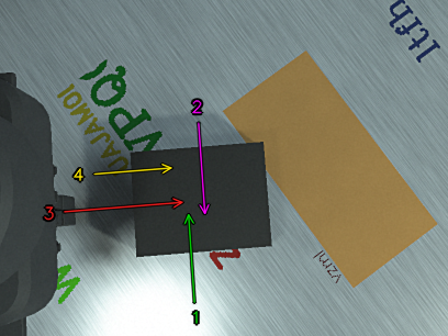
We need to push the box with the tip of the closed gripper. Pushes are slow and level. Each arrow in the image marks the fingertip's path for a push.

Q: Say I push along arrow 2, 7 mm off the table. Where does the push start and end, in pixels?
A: From (198, 122) to (204, 213)

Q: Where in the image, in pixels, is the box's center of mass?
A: (202, 200)

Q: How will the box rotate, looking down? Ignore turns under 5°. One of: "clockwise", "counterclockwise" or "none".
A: none
